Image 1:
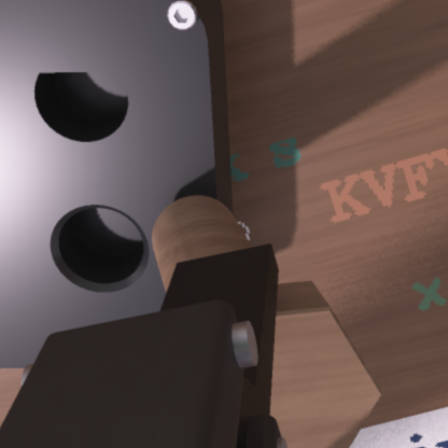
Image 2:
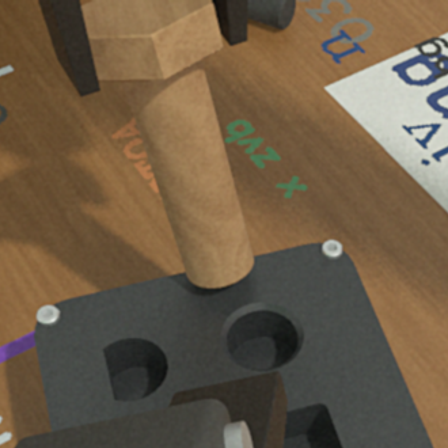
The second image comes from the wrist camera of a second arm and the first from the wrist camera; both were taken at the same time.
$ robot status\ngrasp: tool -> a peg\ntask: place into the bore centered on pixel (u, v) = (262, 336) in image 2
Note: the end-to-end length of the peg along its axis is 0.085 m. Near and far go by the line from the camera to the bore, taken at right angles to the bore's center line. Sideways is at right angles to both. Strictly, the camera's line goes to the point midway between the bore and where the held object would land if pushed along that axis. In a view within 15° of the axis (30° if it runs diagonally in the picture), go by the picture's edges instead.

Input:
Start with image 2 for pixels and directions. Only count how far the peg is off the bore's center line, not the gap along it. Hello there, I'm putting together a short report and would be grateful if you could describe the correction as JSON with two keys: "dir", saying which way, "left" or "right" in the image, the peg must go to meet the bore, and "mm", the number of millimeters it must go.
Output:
{"dir": "right", "mm": 11}
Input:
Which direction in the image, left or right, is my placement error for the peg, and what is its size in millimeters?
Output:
Left, 11 mm
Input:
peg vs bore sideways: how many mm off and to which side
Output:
11 mm, left
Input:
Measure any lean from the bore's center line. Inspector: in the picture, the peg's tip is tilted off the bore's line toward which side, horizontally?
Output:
Right
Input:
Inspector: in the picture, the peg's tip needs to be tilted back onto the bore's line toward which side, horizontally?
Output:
Left
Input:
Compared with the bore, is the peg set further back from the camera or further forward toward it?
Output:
Further back
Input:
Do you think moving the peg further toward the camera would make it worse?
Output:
No
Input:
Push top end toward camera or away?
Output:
toward
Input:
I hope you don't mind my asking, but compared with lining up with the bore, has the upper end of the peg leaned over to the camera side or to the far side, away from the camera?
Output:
Far side
